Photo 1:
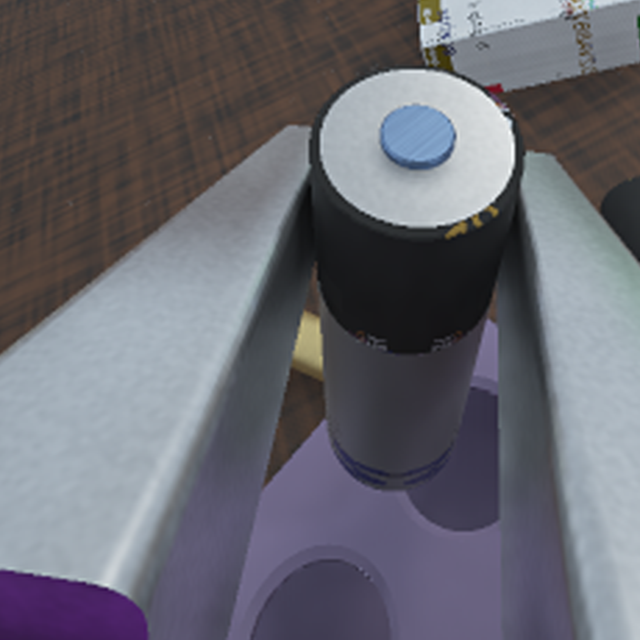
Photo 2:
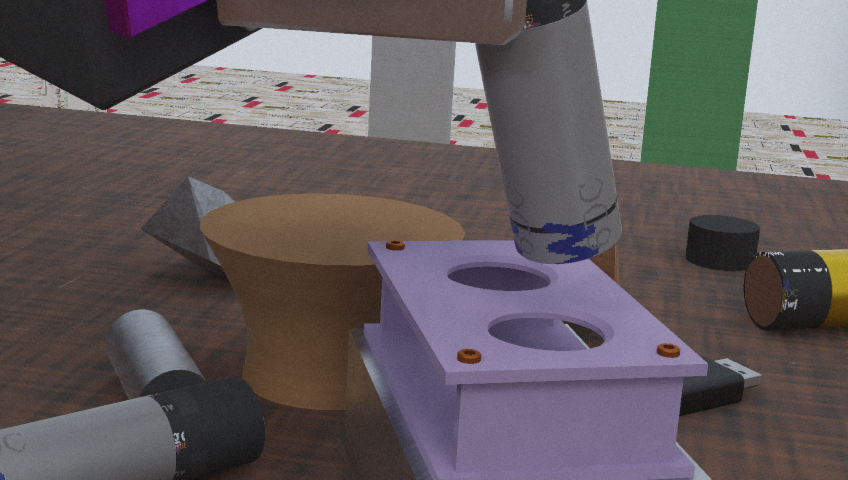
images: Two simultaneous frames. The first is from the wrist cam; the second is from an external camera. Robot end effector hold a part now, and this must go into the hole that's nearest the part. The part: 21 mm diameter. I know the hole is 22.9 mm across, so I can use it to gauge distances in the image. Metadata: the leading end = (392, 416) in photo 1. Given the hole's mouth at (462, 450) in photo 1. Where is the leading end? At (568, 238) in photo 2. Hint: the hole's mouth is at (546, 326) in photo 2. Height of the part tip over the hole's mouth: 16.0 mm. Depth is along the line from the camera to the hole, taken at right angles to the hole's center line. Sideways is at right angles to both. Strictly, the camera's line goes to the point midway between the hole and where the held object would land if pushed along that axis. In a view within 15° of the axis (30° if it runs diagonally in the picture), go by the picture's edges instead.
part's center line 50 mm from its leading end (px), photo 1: (407, 249)
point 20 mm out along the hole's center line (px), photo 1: (434, 392)
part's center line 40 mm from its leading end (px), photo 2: (534, 45)
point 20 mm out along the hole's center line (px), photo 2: (555, 226)
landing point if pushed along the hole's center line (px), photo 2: (561, 315)
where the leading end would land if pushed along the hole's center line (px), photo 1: (418, 461)

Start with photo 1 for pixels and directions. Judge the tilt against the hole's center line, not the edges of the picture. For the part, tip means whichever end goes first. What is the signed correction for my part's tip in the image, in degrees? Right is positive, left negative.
13°

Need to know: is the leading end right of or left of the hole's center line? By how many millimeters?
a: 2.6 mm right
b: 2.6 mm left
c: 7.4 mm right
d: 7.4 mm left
d

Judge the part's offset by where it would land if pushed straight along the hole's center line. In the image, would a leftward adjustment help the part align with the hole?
No

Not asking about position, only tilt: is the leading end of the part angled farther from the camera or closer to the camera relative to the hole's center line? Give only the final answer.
farther
